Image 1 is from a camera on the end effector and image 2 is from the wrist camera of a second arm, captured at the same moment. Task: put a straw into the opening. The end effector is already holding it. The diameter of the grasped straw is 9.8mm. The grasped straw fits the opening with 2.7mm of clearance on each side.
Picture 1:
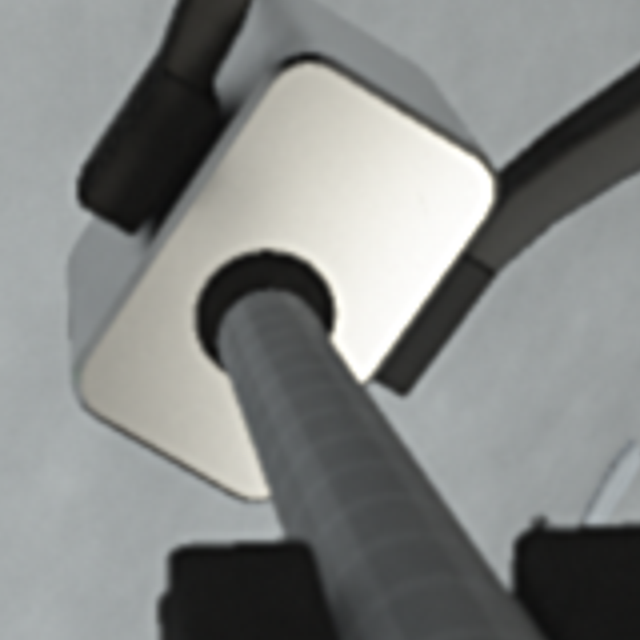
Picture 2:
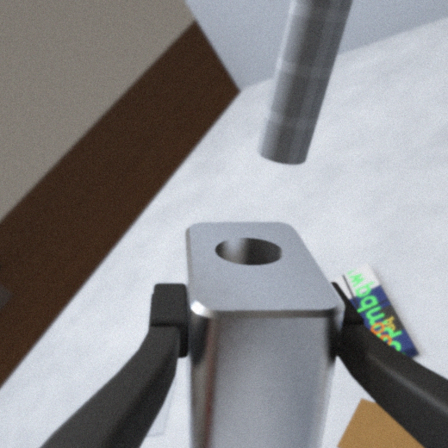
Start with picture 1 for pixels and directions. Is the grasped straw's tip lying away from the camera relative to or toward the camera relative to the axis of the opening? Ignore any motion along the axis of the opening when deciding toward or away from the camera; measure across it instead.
Toward

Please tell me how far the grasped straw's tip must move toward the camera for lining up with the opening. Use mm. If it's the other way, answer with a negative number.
-6

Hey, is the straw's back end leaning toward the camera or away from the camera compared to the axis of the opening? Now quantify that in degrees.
11.6° toward

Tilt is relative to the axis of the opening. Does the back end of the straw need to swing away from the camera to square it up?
Yes

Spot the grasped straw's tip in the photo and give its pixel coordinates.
[270, 342]

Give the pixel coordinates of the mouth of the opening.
[265, 317]

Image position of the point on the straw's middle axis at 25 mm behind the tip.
[294, 387]

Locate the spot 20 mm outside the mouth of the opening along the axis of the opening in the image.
[285, 387]

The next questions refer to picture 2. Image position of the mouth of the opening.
[248, 250]

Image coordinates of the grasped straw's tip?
[281, 154]

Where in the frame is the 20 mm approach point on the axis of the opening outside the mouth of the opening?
[254, 162]

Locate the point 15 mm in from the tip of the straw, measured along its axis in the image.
[301, 76]

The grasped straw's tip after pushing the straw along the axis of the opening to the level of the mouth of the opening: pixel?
[272, 257]

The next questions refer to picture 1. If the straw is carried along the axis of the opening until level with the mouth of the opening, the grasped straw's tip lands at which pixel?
[248, 267]

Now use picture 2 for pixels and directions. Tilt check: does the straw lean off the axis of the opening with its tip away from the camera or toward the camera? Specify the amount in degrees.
7.5° away

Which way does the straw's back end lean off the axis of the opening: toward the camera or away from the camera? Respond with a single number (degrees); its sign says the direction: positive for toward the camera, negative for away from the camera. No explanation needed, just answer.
7.5
